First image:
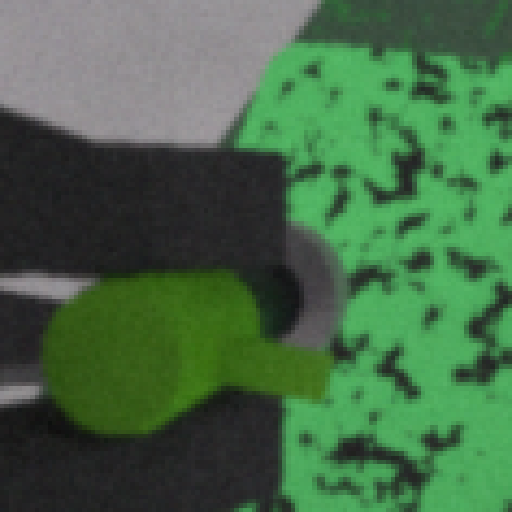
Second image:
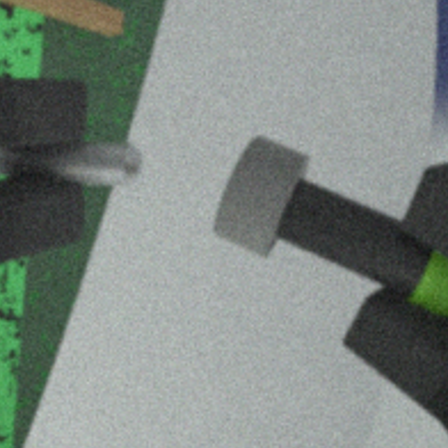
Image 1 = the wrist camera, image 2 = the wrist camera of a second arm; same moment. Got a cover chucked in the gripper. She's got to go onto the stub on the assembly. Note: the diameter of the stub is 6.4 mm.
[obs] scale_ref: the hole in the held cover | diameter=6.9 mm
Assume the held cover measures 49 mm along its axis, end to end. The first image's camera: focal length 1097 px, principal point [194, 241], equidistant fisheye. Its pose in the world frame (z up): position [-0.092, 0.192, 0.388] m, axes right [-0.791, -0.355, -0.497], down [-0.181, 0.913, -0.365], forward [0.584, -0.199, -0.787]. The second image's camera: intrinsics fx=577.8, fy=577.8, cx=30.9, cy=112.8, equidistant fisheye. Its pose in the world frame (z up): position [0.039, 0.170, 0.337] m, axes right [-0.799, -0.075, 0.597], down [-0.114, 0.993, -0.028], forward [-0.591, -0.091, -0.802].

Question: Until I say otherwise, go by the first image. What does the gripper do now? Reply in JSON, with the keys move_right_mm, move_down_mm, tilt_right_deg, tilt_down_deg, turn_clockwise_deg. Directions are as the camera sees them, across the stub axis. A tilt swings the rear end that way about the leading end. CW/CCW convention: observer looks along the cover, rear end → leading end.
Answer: {"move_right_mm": -1.7, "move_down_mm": -2.9, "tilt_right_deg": 14, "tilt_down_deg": -15, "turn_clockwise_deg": 0}
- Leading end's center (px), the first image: [275, 292]
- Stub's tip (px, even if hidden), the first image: [257, 289]
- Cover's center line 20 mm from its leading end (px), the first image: [227, 312]
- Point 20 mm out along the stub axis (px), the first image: [260, 253]
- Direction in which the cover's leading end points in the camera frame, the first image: [0.29, -0.05, 0.96]
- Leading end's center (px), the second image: [237, 185]
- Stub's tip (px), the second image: [139, 165]
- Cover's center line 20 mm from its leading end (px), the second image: [363, 240]
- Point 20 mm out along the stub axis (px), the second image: [278, 172]
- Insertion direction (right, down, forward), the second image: [-0.91, -0.03, 0.40]
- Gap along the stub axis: 14 mm
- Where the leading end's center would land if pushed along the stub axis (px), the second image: [142, 179]
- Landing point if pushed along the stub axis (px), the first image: [271, 314]

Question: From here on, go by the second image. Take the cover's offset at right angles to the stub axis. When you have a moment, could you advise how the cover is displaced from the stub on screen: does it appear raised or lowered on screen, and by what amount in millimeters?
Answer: Lowered, 2 mm
